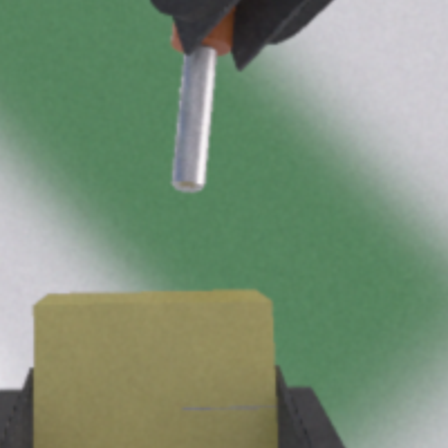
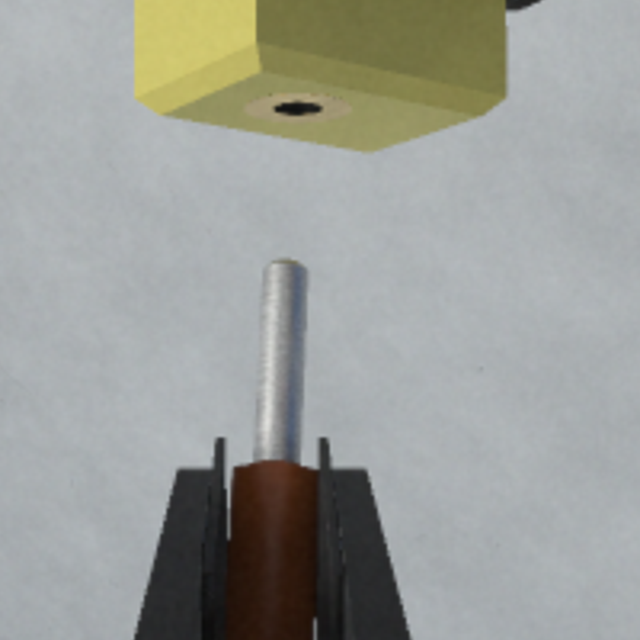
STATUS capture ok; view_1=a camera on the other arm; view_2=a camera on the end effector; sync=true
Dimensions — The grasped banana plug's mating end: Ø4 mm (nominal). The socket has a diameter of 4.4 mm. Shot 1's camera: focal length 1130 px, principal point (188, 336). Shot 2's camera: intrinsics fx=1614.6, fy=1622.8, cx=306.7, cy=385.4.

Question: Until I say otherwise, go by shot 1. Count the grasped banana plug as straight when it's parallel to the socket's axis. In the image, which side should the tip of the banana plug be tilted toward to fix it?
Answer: Right
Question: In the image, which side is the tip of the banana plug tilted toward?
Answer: Left
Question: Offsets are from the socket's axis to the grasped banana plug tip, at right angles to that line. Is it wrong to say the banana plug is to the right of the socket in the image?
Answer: No
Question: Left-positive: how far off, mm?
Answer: -2 mm
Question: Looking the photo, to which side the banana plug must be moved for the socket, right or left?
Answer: Left
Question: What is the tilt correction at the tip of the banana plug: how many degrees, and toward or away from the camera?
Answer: 5° toward the camera
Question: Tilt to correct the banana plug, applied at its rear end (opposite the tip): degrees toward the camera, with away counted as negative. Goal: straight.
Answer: -5°
